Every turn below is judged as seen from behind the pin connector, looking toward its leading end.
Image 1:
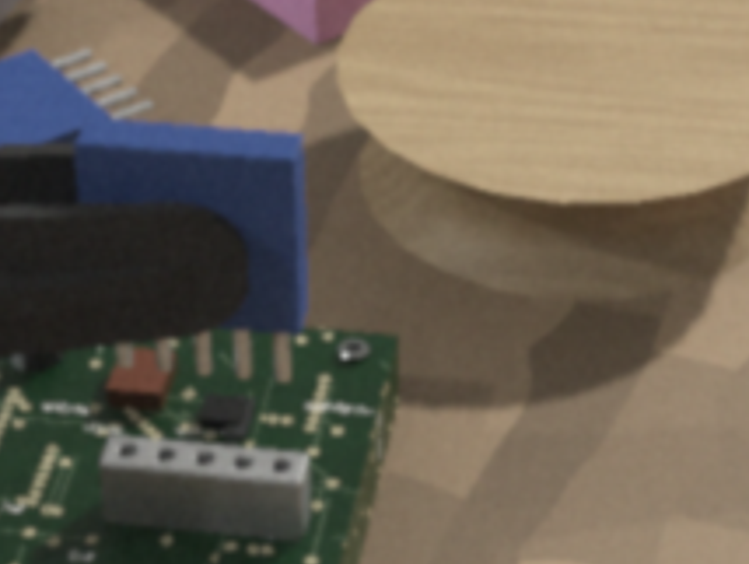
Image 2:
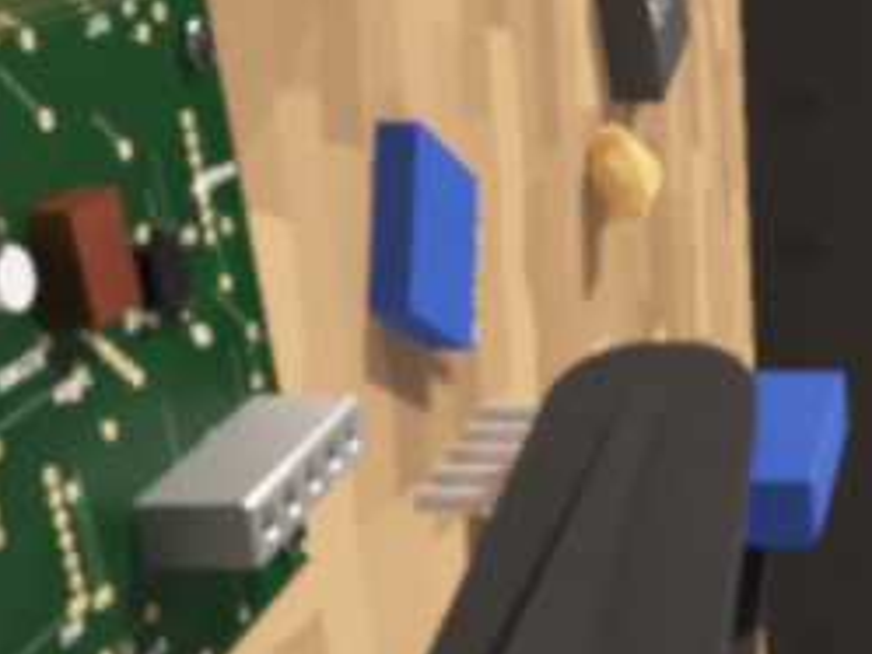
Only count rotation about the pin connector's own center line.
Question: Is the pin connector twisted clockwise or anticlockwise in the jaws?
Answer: Clockwise
